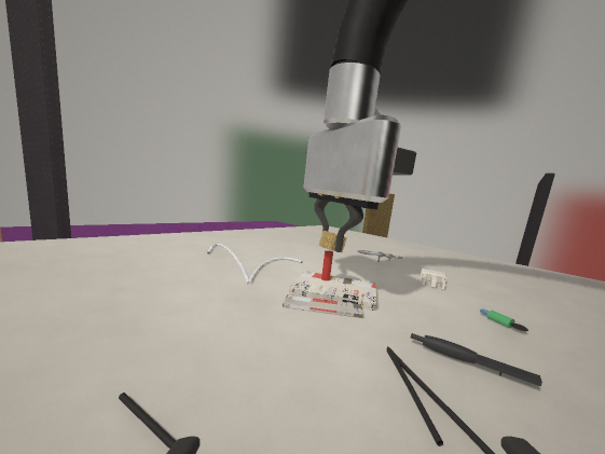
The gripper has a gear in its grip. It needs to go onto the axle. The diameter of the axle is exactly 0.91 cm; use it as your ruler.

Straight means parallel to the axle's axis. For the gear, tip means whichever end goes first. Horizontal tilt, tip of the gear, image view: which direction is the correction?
Right
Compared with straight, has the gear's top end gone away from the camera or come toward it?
Away
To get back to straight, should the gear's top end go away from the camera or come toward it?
Toward
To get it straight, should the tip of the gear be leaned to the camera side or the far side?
Lean it 5° to the far side.
